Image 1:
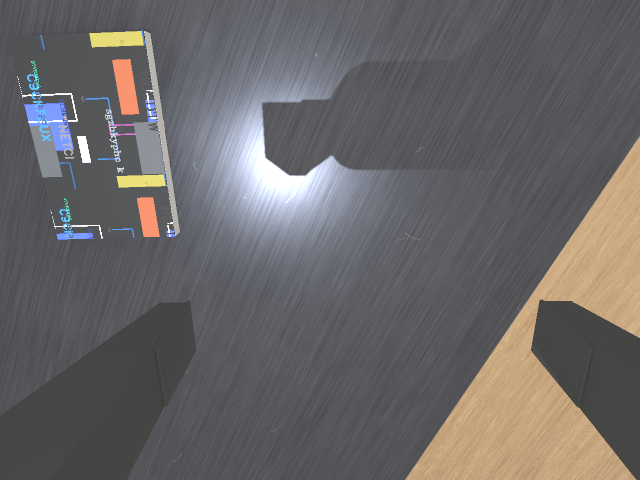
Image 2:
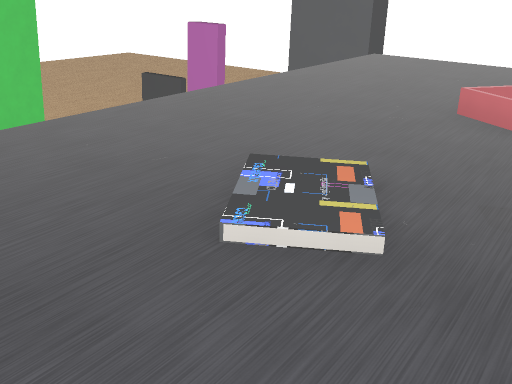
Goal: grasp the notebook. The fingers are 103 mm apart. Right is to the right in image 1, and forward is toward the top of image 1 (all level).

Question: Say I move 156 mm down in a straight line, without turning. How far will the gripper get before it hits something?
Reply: All the way
